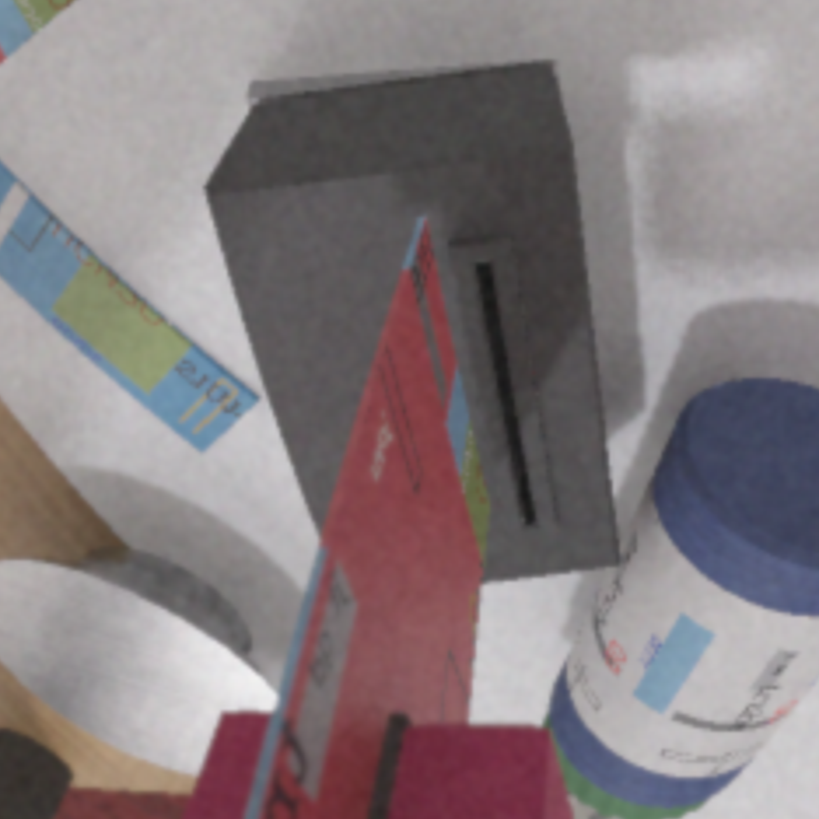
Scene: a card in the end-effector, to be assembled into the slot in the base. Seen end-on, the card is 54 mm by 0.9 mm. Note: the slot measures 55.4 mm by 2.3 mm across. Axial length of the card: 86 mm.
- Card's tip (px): (457, 376)
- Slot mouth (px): (508, 410)
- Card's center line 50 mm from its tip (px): (411, 650)
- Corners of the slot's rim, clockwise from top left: (475, 266), (490, 264), (537, 525), (524, 527)
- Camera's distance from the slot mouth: 15.3 cm
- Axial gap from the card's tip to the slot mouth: 7.0 mm
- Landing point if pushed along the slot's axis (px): (457, 349)

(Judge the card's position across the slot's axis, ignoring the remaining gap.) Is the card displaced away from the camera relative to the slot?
No

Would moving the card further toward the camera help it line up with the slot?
No

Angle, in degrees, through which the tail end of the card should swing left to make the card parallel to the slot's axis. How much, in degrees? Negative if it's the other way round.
-6.2

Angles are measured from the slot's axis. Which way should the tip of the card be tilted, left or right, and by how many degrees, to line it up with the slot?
Left, 6.2 degrees
